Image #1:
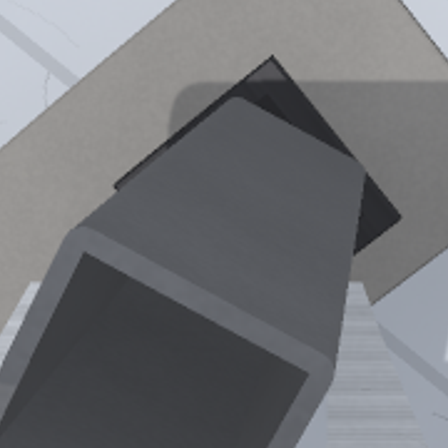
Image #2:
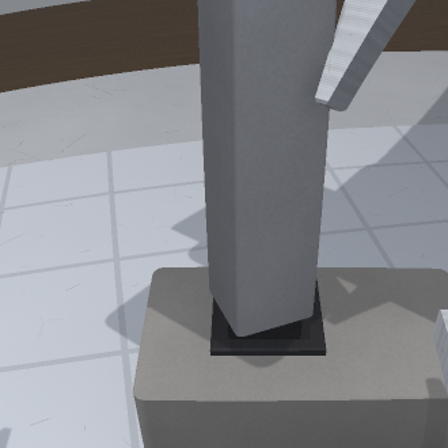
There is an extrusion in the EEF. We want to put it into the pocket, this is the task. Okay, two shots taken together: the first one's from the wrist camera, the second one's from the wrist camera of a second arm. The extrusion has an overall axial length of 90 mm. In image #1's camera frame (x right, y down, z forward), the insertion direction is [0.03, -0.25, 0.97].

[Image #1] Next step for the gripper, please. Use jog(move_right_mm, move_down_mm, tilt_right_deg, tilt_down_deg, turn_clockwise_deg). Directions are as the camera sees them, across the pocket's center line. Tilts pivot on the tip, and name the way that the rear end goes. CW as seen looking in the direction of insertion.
jog(-1.4, 1.1, 0, 0, 23)
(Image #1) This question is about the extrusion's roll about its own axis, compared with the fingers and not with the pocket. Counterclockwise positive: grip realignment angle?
+29°
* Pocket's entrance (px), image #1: (255, 202)
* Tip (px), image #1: (263, 197)
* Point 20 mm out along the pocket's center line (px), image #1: (238, 230)
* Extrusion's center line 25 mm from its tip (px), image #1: (242, 234)
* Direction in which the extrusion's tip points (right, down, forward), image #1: [0.03, -0.25, 0.97]
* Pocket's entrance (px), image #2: (267, 310)
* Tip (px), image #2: (260, 301)
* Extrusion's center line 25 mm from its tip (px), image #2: (261, 215)
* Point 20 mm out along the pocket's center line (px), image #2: (268, 245)
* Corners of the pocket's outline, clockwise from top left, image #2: (226, 284), (305, 284), (310, 339), (225, 339)
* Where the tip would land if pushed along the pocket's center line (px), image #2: (259, 310)
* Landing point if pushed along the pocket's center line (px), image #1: (266, 194)
